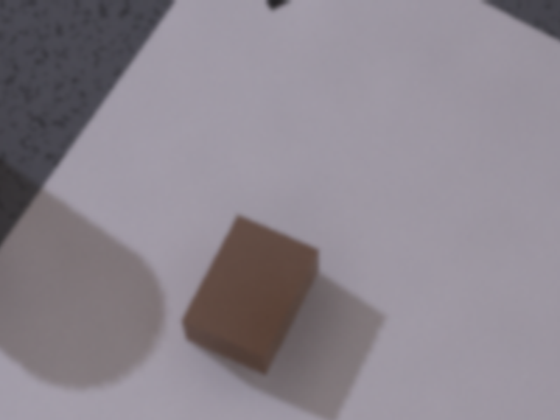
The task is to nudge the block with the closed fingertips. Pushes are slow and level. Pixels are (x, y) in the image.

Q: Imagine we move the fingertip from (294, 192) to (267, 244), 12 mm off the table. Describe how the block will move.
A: It slides along with almost no turn.
